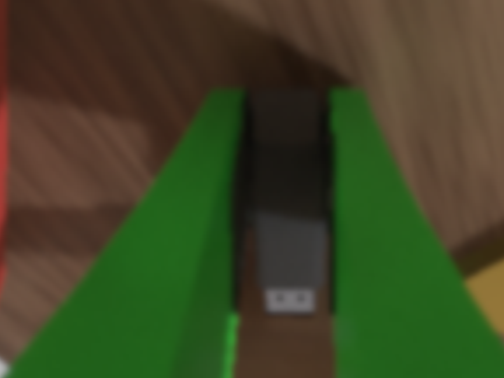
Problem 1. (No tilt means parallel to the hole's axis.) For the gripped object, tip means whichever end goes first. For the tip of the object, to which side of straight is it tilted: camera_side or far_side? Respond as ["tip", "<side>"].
["tip", "camera_side"]
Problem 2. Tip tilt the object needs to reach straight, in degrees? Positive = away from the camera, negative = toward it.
+3.9°
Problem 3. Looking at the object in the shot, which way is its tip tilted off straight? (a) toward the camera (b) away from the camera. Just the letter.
a
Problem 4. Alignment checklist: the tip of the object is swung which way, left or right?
left
